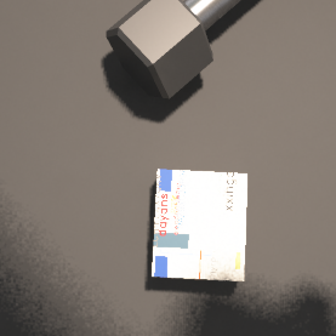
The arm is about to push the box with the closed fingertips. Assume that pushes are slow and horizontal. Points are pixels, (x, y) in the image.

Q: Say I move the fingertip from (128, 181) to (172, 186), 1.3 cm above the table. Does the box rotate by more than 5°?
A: Yes.
